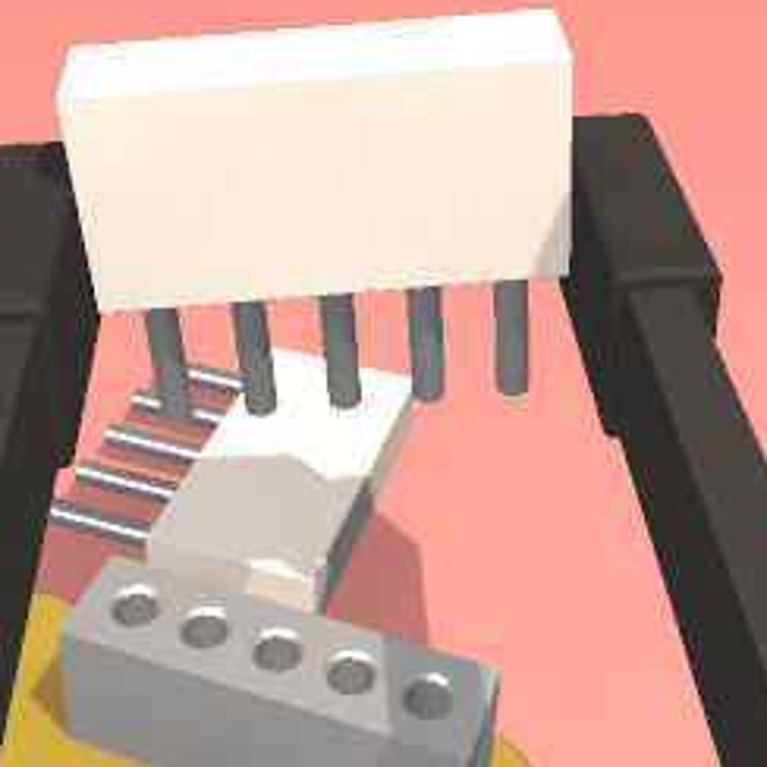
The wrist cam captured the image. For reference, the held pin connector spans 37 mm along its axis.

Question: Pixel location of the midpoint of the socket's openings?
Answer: (277, 649)
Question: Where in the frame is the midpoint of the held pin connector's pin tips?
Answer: (345, 399)
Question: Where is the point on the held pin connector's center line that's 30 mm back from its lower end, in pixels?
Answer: (320, 125)
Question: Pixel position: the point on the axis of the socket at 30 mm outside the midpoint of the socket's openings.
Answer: (276, 416)
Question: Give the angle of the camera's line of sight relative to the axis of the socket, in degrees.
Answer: 42.0°
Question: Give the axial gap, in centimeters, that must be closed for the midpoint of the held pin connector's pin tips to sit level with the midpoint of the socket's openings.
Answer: 2.71 cm
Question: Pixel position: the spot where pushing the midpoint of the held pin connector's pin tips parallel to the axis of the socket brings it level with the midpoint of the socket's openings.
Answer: (340, 603)
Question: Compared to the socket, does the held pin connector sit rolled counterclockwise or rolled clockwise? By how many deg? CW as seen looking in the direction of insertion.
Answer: counterclockwise, 22.6°
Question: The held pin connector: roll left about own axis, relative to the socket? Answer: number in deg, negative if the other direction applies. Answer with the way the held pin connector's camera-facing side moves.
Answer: -22.6
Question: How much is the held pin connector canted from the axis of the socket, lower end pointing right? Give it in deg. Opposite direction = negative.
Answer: 5.3
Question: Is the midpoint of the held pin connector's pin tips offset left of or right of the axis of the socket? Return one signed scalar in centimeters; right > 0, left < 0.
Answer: 0.64
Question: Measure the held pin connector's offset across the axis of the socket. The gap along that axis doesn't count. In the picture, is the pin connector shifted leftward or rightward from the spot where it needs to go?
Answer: It's shifted rightward.
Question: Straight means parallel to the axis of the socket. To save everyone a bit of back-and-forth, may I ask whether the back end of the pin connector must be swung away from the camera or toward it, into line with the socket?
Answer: Away
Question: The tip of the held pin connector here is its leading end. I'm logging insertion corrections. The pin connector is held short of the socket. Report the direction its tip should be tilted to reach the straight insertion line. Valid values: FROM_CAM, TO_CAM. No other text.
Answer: TO_CAM
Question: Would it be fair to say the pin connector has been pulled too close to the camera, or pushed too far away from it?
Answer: pushed
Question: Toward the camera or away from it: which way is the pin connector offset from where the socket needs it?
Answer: Away
